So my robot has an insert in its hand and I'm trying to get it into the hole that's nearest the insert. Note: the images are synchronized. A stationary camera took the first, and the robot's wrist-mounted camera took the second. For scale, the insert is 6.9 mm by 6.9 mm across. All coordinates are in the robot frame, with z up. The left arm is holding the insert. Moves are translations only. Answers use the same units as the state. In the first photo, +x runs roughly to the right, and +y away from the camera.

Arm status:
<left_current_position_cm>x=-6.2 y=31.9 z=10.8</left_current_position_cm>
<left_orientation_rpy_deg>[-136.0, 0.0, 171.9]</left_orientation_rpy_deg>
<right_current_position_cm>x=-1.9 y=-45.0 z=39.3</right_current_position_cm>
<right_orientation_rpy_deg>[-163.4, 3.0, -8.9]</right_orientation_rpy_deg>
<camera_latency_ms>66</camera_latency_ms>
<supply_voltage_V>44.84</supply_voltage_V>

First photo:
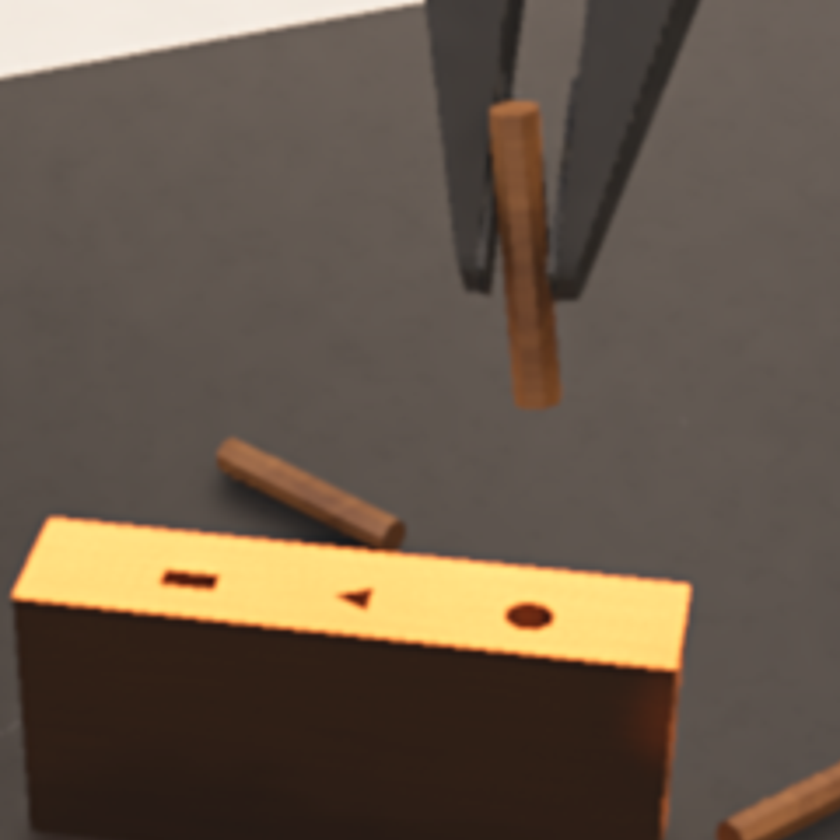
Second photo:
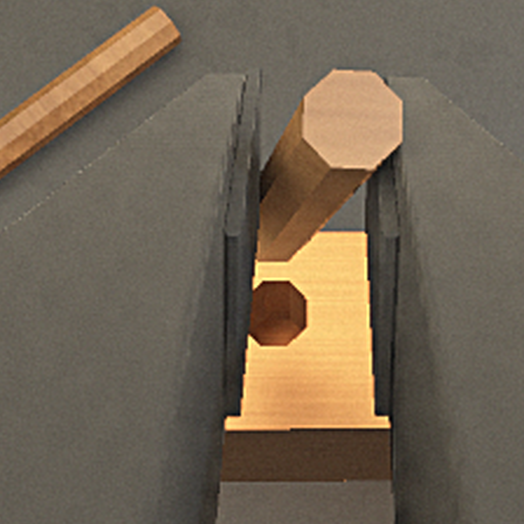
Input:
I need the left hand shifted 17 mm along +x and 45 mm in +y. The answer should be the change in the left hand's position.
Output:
x=1.7 y=4.5 z=0.0

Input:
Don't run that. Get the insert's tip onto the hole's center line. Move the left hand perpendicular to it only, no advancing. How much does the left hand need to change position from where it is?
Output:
x=0.0 y=-0.1 z=0.0
